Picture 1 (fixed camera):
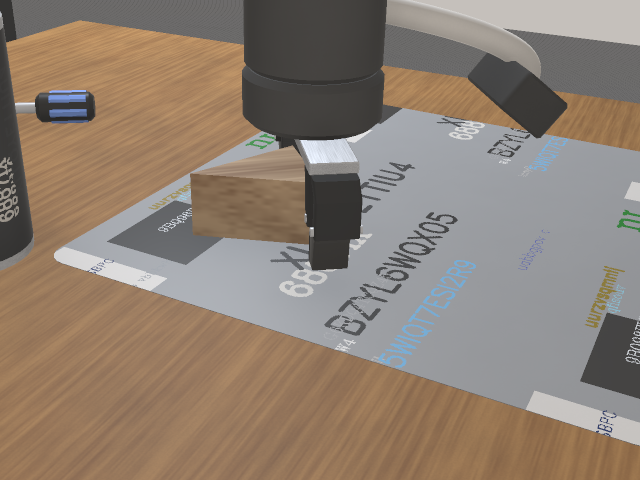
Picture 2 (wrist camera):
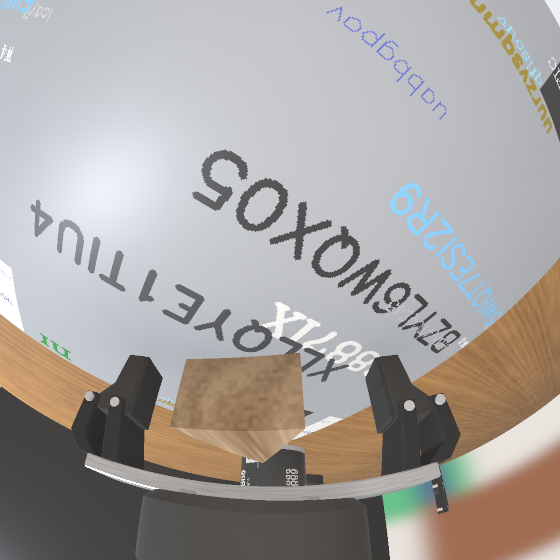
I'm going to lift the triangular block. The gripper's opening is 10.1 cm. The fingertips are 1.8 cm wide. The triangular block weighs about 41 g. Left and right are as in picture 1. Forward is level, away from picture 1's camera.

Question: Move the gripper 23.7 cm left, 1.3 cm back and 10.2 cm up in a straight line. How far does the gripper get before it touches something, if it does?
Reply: About 12.7 cm
